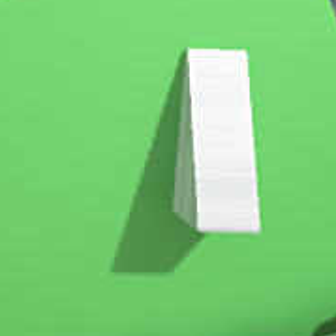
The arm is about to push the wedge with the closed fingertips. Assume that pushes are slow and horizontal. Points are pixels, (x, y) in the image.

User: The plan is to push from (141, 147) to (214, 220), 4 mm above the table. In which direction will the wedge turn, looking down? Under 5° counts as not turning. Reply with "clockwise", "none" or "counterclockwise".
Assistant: counterclockwise
